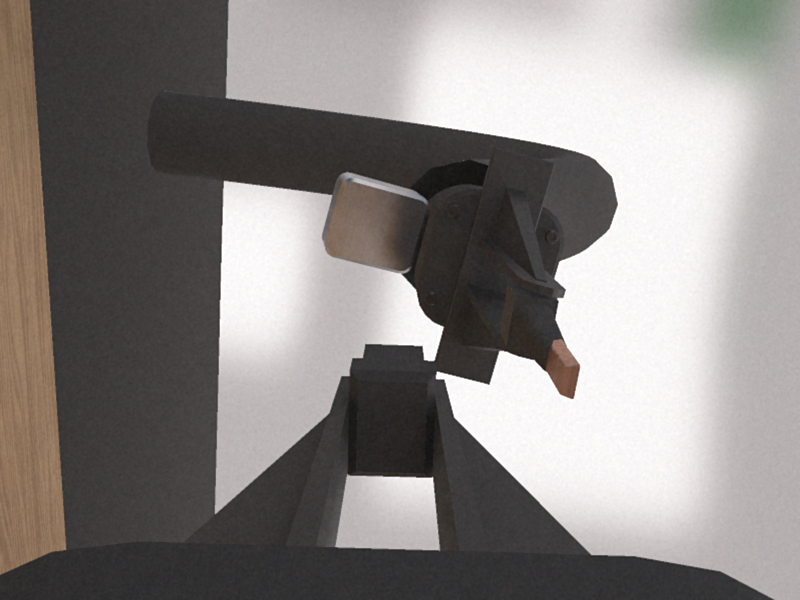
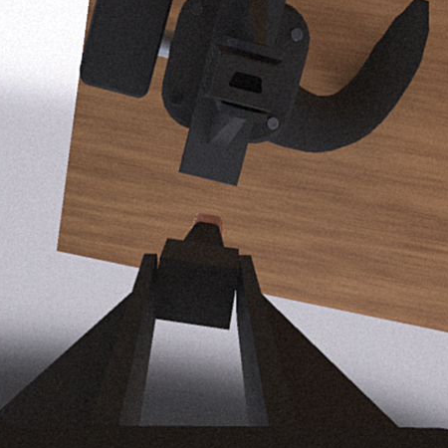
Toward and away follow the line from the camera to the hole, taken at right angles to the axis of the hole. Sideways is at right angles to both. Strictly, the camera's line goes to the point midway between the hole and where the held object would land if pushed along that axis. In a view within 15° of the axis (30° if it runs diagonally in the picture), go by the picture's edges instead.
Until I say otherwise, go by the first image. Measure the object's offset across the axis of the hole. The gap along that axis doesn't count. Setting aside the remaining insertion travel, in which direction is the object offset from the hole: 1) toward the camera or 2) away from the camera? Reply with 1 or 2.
2
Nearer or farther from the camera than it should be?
farther
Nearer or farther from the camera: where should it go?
nearer
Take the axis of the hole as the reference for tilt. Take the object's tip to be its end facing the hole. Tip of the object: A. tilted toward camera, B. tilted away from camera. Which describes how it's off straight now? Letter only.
B
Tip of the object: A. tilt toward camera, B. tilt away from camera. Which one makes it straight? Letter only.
A
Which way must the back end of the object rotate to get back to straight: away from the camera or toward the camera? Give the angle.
Away from the camera, 3°
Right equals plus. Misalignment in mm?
32.4 mm
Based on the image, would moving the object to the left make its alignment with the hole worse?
No
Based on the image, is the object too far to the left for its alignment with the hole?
No
